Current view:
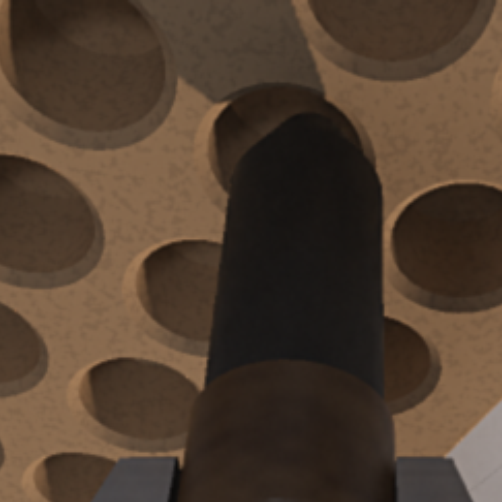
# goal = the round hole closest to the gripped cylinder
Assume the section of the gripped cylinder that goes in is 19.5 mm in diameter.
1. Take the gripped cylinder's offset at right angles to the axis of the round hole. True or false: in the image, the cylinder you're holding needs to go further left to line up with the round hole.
True
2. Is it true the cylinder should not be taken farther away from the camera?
No
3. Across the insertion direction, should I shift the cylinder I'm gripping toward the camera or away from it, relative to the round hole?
I should shift it away from the camera.
